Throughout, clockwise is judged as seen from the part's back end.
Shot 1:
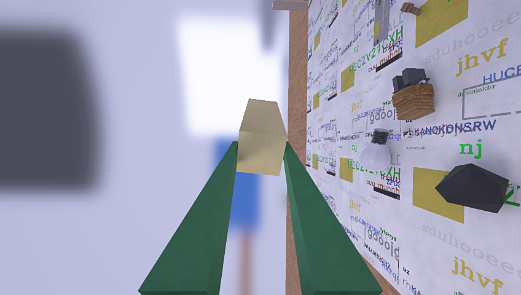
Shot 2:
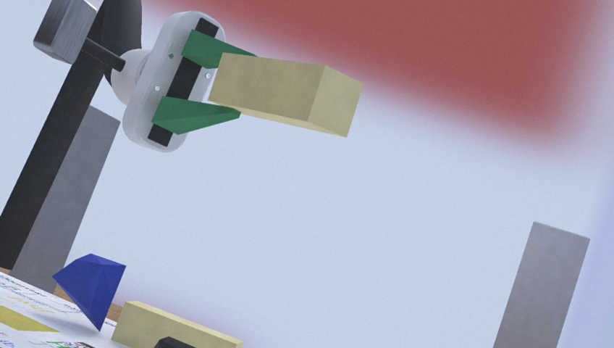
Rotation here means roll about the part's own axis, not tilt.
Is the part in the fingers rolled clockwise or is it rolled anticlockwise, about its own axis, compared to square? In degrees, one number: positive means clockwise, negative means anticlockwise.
7
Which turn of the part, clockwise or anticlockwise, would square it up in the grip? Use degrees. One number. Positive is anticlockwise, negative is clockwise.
7
